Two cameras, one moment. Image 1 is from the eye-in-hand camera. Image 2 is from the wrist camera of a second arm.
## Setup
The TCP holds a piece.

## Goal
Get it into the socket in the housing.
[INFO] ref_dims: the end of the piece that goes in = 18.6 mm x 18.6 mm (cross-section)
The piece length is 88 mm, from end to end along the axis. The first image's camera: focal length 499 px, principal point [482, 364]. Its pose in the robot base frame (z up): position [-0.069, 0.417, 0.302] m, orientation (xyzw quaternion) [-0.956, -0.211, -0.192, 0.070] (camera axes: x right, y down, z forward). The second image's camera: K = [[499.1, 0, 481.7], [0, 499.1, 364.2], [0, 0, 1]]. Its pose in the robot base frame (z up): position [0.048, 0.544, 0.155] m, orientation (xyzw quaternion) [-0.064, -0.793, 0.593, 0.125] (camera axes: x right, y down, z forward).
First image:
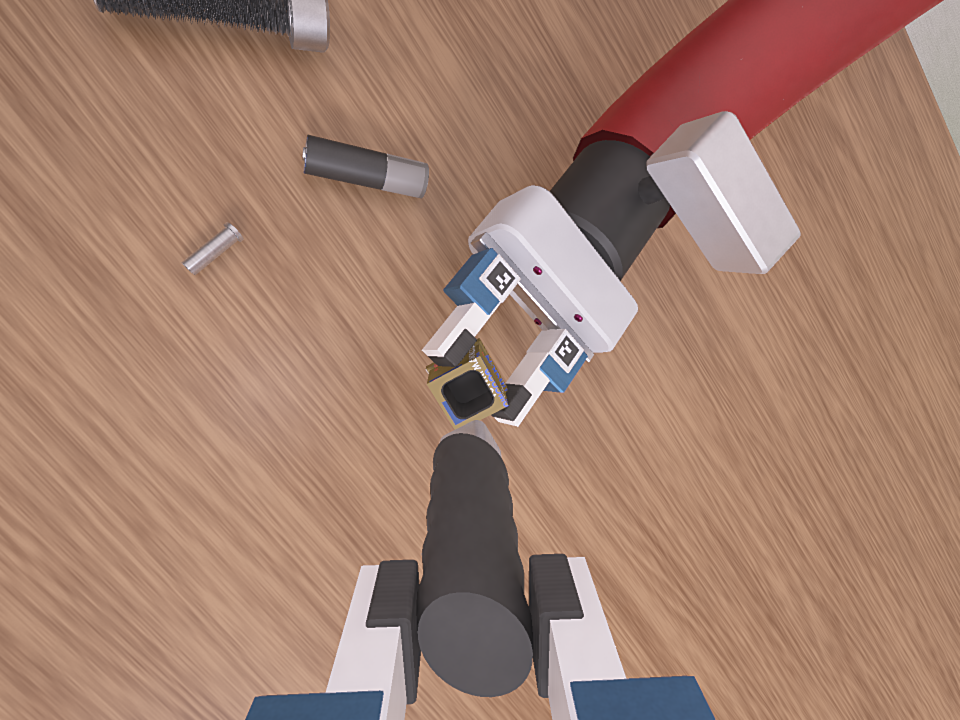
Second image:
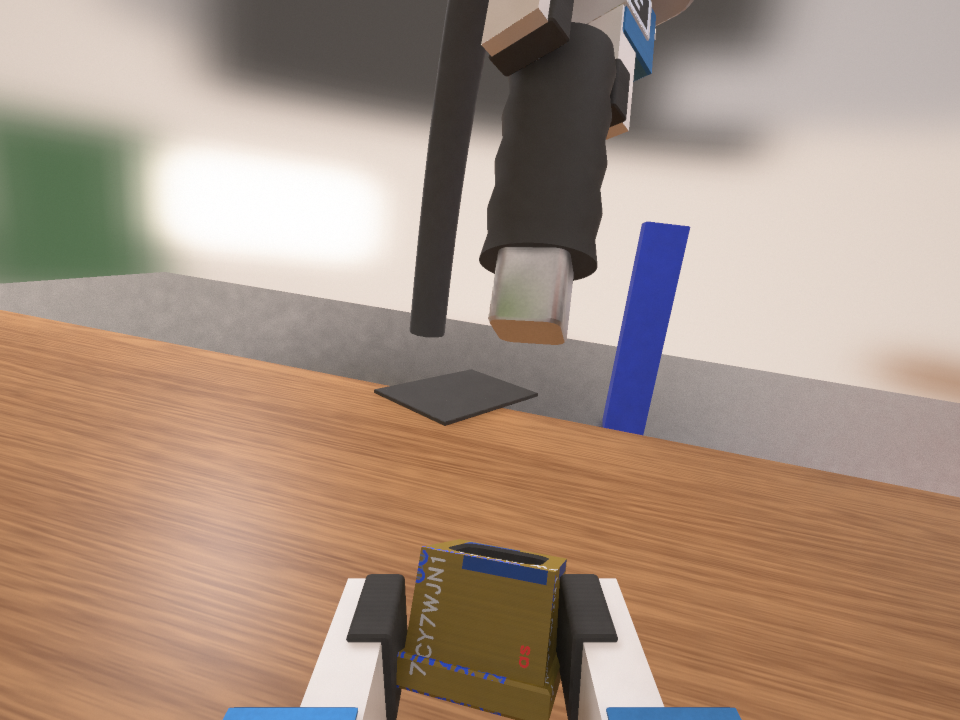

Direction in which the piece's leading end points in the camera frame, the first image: [-0.04, -0.30, 0.95]
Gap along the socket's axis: 54 mm
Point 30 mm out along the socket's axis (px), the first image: [468, 421]
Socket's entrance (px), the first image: [467, 395]
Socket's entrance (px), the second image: [500, 553]
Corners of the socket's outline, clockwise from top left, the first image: [439, 387], [476, 368], [496, 402], [459, 421]
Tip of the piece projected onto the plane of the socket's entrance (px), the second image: [499, 553]
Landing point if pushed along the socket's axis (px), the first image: [468, 394]
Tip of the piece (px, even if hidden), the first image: [470, 447]
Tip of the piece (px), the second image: [528, 332]
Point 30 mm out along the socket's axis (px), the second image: [516, 424]
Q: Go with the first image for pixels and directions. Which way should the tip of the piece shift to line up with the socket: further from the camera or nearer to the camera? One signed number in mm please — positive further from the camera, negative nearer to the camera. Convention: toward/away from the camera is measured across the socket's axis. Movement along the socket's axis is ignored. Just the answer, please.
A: 0
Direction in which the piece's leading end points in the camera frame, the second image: [-0.14, 0.96, -0.24]
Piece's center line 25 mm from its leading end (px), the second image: [539, 244]
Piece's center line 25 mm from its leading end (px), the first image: [471, 483]
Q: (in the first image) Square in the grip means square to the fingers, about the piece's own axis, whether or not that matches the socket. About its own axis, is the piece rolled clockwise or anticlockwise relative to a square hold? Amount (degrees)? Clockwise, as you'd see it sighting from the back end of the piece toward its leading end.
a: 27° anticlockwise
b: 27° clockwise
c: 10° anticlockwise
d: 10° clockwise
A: a
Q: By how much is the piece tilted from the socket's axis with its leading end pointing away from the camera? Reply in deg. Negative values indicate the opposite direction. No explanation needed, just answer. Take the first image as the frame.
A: 0
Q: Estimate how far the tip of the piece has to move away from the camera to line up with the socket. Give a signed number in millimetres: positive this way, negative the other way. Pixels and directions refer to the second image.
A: 0
